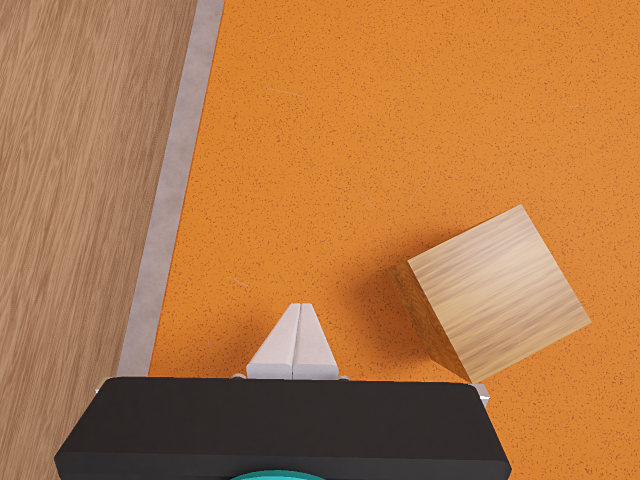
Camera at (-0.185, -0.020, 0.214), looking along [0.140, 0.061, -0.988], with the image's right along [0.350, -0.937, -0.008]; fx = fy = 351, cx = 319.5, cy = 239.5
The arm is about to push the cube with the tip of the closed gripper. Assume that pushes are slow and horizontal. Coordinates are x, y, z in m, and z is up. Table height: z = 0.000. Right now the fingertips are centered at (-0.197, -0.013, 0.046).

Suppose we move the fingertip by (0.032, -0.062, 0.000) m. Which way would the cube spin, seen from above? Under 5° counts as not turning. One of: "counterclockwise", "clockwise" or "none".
none

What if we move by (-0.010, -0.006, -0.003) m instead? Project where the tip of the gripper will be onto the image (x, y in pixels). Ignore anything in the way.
(306, 337)
